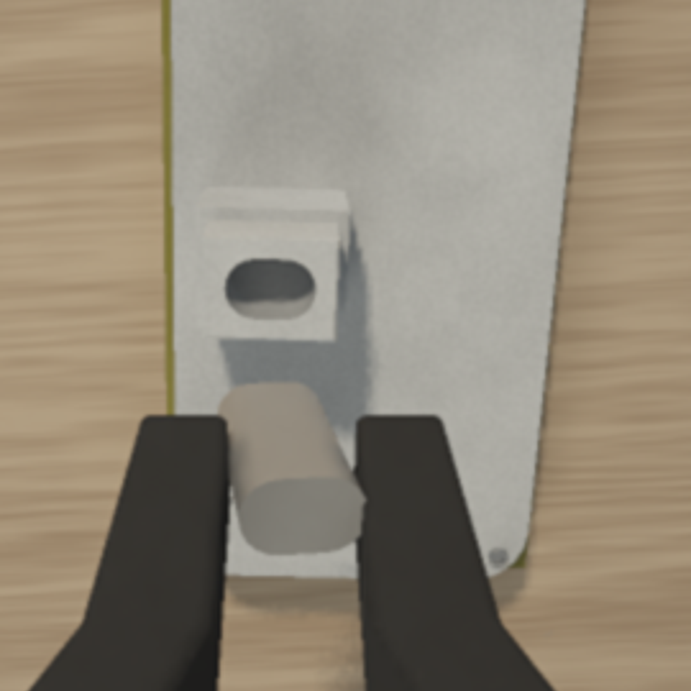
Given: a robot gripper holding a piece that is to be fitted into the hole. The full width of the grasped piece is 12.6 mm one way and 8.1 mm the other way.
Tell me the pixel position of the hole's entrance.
[270, 289]

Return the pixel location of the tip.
[269, 414]

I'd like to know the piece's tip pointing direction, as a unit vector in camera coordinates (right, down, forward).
[-0.13, -0.35, 0.93]

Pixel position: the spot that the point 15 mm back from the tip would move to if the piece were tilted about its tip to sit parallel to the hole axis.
[267, 462]

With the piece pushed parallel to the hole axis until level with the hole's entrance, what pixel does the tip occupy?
[274, 323]

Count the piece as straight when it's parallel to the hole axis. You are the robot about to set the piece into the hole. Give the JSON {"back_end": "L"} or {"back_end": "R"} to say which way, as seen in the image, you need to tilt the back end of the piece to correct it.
{"back_end": "L"}

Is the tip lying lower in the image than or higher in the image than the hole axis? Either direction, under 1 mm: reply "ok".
Lower

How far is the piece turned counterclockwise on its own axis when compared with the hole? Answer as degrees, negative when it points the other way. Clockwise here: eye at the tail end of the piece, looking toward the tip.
2

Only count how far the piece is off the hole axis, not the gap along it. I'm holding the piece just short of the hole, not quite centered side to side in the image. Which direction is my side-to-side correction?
Leftward.

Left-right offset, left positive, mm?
-0.6 mm
